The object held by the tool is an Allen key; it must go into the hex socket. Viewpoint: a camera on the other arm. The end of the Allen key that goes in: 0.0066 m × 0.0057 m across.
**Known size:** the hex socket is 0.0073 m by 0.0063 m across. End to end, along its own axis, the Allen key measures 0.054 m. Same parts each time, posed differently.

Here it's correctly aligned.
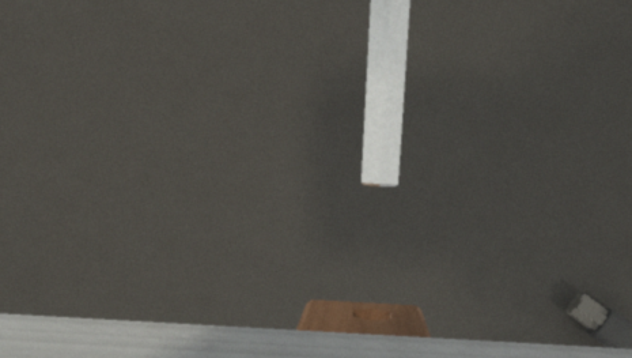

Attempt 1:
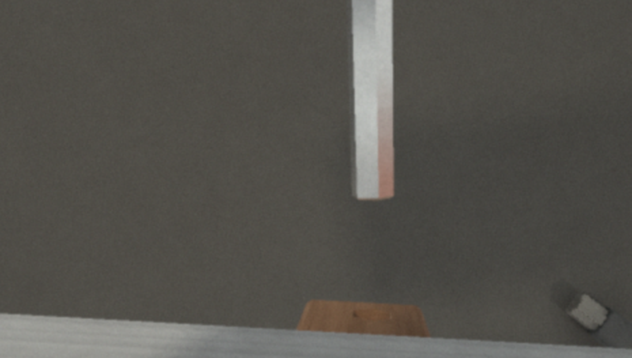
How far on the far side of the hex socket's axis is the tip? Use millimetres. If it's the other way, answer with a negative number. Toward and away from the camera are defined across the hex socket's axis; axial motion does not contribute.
-3.3
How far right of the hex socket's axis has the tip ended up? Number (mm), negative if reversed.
-0.9
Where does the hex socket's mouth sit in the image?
x=371, y=314
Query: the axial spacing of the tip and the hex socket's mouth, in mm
19.6 mm

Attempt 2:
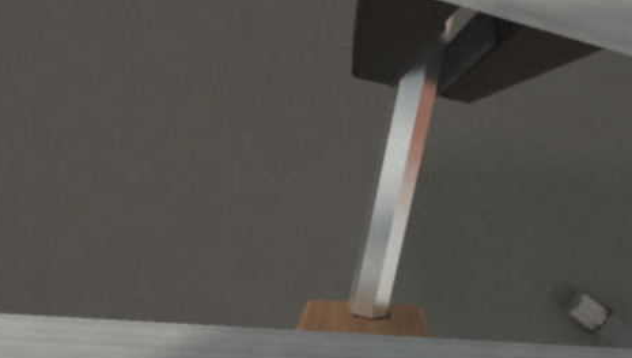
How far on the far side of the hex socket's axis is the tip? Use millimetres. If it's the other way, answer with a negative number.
-1.5
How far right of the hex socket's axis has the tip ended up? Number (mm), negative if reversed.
-1.0
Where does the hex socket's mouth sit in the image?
x=371, y=314
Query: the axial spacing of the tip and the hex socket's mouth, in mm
0.6 mm

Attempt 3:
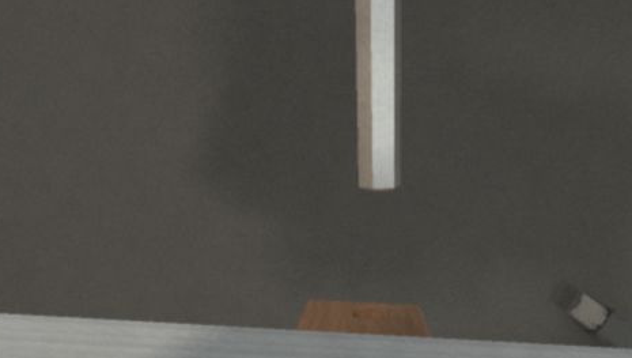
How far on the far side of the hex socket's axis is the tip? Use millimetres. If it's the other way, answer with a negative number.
-2.0
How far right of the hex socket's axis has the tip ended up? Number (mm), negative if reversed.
0.1
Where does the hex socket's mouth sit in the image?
x=371, y=314
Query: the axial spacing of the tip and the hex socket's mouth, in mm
21.0 mm

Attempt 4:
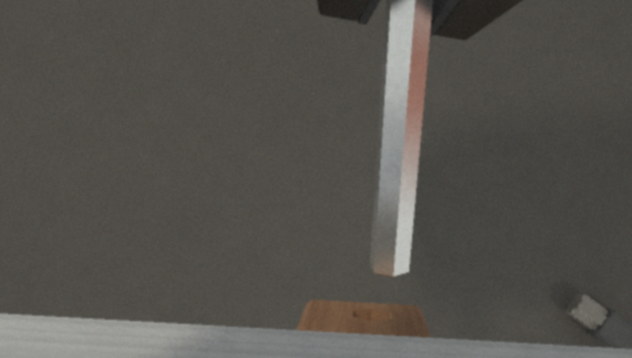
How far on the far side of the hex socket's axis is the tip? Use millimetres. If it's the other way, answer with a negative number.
-0.8
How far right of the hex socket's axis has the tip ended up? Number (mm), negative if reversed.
2.4
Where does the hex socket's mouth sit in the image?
x=371, y=314
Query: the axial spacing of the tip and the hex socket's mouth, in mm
7.8 mm

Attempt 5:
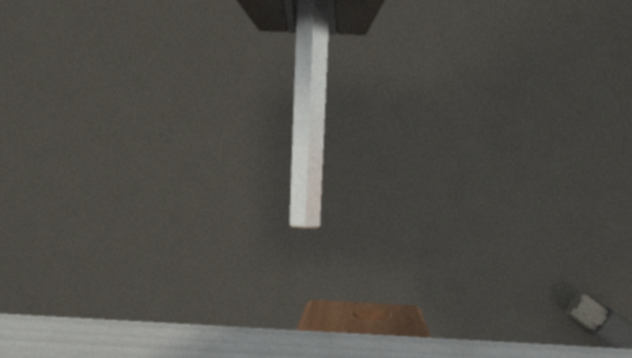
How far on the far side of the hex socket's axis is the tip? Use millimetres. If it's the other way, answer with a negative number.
18.6
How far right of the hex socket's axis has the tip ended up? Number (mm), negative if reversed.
-12.8
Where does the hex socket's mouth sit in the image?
x=371, y=314
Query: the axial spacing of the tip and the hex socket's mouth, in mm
11.8 mm

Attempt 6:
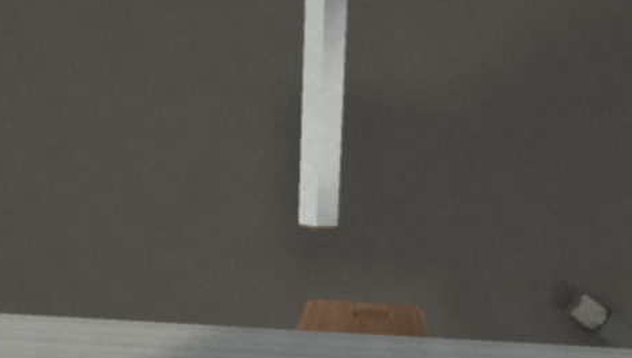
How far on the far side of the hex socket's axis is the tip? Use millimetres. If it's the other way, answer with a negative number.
-6.1
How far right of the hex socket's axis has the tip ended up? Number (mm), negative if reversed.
-9.0
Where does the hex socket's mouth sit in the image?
x=371, y=314
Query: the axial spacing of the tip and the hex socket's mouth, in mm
15.2 mm

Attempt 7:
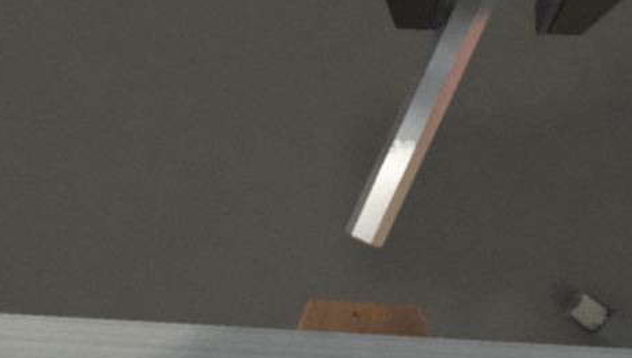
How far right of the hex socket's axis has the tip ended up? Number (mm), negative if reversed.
-2.2
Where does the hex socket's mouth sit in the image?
x=371, y=314
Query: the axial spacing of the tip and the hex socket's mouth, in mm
12.4 mm
